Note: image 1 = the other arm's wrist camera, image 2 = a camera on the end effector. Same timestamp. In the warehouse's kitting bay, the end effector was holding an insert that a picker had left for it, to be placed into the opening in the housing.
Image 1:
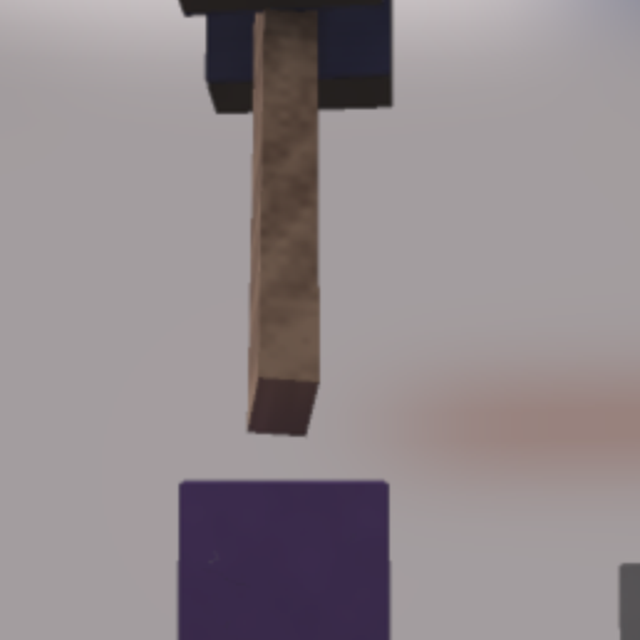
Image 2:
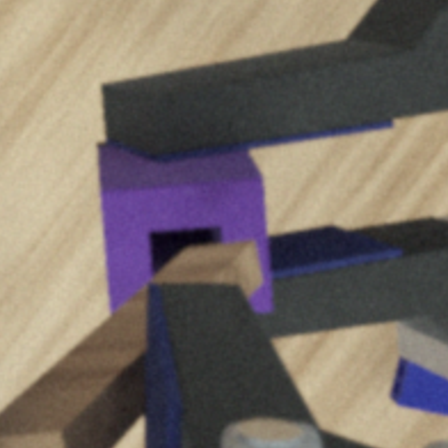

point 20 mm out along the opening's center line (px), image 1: (284, 302)
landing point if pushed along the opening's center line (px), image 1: (282, 494)
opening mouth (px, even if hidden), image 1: (284, 504)
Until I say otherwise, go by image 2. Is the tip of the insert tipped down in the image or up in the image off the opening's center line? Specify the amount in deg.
up, 1 deg
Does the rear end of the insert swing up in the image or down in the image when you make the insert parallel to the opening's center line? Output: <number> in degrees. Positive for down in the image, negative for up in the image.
-1
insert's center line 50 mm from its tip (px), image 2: (100, 387)
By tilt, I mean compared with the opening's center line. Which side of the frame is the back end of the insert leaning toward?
Left
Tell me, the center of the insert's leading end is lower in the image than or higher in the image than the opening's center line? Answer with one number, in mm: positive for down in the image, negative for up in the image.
-0.3
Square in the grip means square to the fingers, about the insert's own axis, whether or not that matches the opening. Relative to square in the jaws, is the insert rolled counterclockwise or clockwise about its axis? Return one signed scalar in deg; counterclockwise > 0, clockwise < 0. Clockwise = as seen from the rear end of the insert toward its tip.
+13
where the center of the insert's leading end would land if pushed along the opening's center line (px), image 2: (219, 249)
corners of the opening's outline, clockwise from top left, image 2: (148, 231), (221, 225), (224, 271), (152, 277)
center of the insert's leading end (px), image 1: (282, 408)
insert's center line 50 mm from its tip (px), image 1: (285, 26)
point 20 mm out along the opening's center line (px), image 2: (197, 289)
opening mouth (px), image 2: (186, 251)
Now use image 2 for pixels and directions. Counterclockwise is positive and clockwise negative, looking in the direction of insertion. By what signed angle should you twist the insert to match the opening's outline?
-7°
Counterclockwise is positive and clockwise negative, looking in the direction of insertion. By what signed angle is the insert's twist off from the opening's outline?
+7°
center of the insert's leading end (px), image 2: (224, 264)
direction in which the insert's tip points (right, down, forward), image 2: [0.36, -0.15, 0.92]
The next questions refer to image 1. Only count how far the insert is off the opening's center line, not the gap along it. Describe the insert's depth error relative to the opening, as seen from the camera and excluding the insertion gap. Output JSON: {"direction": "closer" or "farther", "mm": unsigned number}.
{"direction": "closer", "mm": 4.4}
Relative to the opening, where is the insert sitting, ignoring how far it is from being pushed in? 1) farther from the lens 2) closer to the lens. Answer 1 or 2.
2
